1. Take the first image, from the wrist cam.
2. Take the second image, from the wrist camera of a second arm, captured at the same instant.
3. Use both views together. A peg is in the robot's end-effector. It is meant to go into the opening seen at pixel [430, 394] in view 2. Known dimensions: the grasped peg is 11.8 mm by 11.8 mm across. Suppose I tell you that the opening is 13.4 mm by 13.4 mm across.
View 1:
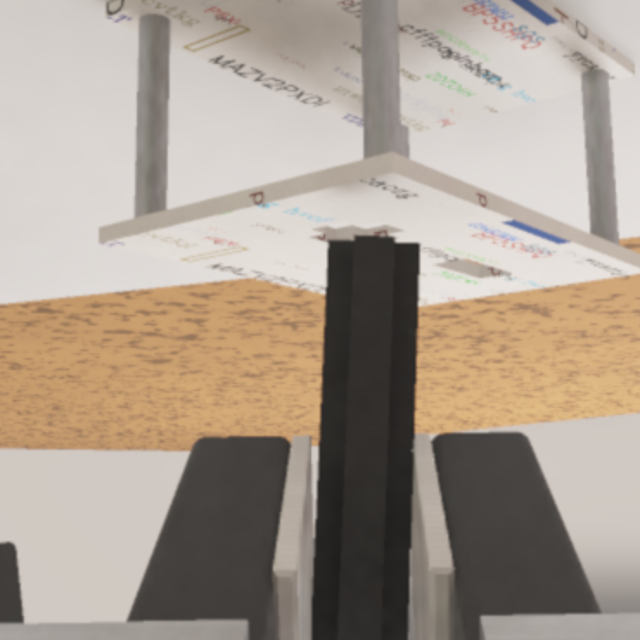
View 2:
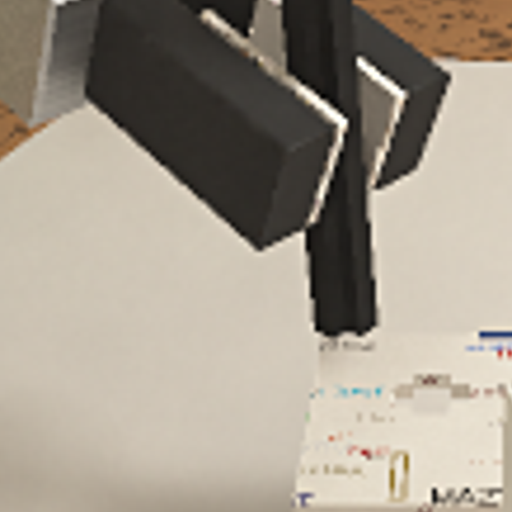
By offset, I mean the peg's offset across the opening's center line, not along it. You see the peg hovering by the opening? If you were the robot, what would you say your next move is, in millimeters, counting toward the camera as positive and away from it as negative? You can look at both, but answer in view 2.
+16.3 mm
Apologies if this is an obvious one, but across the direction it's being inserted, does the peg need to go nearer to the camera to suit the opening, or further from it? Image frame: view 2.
nearer
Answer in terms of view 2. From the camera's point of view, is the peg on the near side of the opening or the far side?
The far side.
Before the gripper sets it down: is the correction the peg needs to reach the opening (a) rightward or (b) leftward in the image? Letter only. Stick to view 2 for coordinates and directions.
a
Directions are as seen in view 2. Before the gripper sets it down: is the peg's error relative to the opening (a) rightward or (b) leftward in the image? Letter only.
b
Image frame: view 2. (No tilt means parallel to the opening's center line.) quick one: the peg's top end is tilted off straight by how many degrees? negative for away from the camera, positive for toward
+4°
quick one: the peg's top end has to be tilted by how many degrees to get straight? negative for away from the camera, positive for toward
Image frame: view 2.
-4°
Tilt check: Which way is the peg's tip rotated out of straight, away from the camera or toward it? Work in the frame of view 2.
The tip is rotated 4° away from the camera.
